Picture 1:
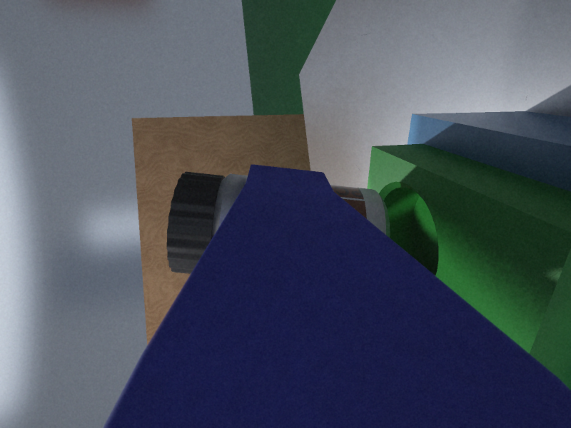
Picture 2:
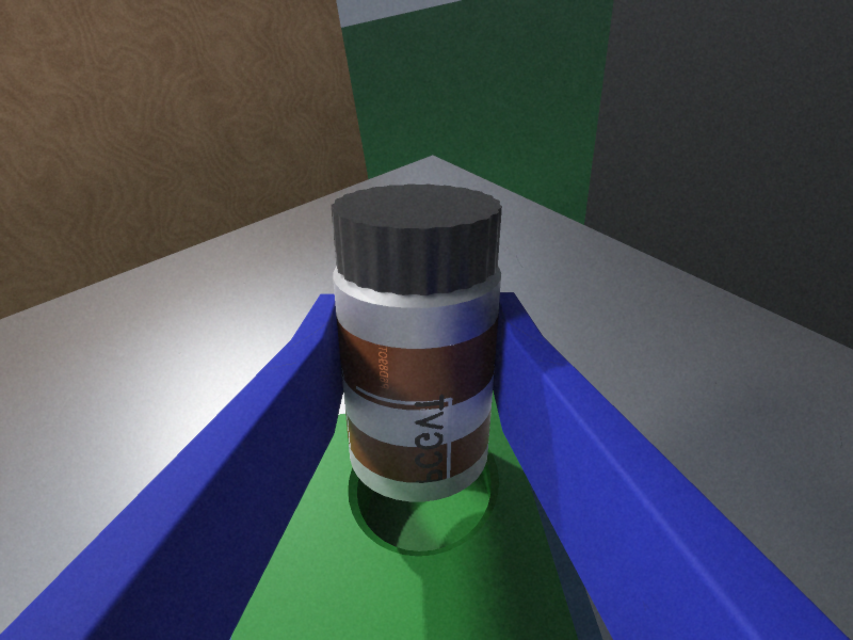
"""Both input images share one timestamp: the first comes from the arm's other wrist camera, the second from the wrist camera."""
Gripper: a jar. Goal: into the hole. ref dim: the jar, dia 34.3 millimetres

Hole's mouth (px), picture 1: [399, 239]
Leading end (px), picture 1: [371, 240]
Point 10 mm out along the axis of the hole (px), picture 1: [372, 242]
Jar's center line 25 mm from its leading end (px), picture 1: [299, 233]
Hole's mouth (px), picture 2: [422, 478]
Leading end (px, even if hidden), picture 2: [418, 452]
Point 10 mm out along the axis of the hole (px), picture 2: [419, 456]
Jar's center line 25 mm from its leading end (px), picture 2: [418, 369]
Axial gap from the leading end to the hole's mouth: 9.5 mm
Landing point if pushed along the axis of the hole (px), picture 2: [422, 473]
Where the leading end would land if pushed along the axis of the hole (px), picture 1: [396, 237]
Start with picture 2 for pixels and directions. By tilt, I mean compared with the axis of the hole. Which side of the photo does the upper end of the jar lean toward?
The right.
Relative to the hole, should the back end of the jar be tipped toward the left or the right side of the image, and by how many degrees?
Toward the left side, 7 degrees
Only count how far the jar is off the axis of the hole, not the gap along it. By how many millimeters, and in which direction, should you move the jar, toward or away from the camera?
1.5 mm toward the camera
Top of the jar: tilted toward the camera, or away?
Away
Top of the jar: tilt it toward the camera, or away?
Toward
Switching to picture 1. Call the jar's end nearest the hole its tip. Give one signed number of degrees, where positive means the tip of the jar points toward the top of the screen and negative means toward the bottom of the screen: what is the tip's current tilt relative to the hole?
-12
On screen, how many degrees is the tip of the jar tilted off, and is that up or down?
12°, down
